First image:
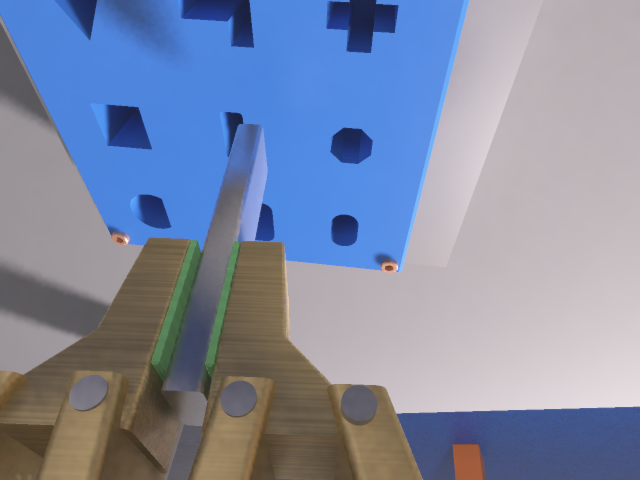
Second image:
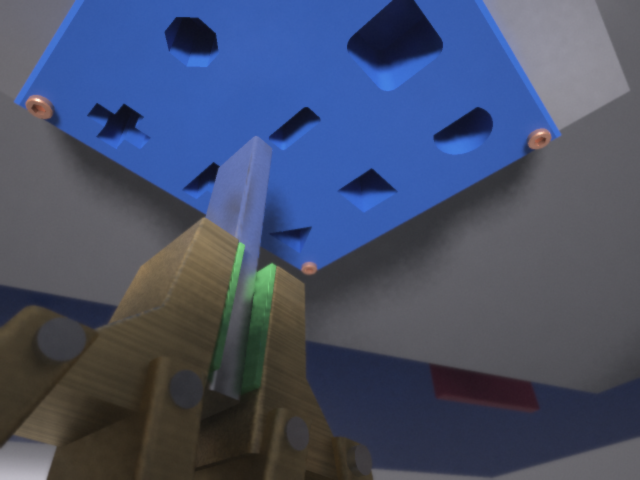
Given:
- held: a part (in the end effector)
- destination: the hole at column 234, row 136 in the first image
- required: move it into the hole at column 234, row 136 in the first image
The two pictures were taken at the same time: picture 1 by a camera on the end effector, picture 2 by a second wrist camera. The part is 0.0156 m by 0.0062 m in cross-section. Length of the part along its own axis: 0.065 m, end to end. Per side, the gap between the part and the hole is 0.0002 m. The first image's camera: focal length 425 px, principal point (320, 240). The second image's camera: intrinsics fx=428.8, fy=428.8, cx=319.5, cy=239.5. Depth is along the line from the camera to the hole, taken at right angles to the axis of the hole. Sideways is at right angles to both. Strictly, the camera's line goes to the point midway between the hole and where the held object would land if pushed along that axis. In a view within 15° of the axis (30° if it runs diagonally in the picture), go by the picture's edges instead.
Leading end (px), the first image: (253, 150)
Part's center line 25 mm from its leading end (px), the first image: (236, 222)
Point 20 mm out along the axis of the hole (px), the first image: (214, 179)
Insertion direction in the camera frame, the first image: [0.12, -0.73, 0.68]
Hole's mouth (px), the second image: (294, 129)
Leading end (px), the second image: (245, 160)
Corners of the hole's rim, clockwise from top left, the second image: (266, 138), (306, 105), (322, 120), (283, 151)
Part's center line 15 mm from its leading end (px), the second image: (237, 197)
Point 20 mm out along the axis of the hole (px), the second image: (293, 177)
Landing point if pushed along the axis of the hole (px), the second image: (249, 122)
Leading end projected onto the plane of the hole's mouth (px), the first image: (266, 116)

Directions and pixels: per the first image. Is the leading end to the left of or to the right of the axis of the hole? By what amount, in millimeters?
6 mm right

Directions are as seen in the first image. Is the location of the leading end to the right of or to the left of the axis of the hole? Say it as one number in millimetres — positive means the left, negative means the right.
-6

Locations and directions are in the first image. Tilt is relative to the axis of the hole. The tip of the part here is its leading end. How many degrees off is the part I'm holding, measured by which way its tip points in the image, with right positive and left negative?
-5°

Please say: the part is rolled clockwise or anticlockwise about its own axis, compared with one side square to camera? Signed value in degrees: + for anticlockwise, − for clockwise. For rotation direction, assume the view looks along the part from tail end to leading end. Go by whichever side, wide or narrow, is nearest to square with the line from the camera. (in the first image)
17

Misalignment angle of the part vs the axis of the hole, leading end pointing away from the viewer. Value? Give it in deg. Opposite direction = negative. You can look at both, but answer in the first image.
0

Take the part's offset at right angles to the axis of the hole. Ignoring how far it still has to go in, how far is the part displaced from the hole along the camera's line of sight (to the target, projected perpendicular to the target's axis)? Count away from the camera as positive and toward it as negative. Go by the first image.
-11 mm

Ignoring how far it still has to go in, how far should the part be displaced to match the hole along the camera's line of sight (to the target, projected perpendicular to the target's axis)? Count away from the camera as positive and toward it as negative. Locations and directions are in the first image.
+11 mm

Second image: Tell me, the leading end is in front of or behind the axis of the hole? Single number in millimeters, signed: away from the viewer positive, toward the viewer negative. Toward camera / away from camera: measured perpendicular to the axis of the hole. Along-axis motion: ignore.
-1

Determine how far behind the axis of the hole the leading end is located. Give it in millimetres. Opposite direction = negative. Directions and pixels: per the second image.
-1
